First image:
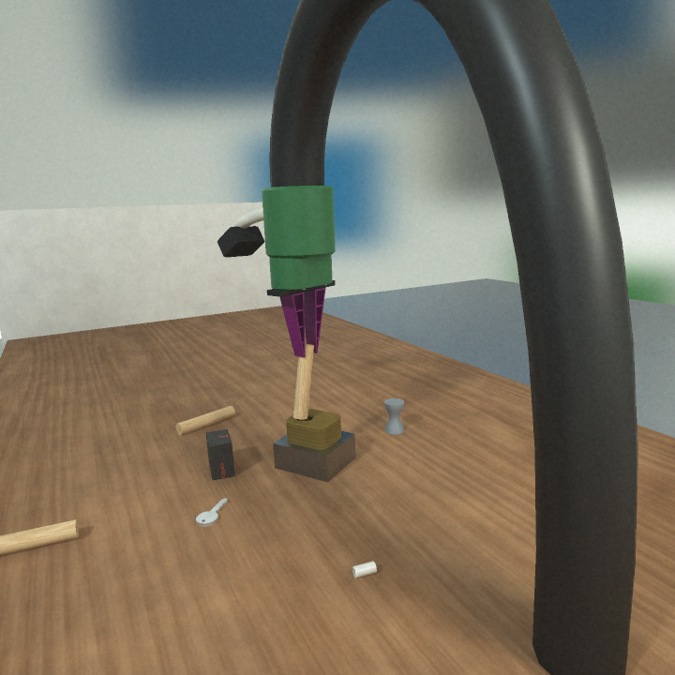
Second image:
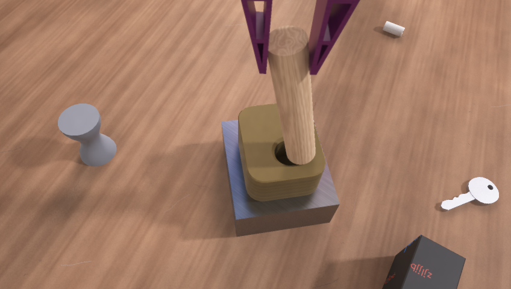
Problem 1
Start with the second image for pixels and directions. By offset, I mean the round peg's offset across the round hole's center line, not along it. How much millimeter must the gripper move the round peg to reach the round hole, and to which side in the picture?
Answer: 6.5 mm to the left
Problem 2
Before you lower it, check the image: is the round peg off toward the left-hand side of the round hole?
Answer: No
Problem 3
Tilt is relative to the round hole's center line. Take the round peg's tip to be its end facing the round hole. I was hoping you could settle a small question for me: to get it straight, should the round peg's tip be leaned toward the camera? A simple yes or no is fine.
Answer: Yes
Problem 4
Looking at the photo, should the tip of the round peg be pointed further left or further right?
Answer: It should be pointed further left.
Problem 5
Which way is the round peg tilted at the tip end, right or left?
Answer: Right
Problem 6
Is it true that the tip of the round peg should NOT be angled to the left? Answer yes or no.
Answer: no
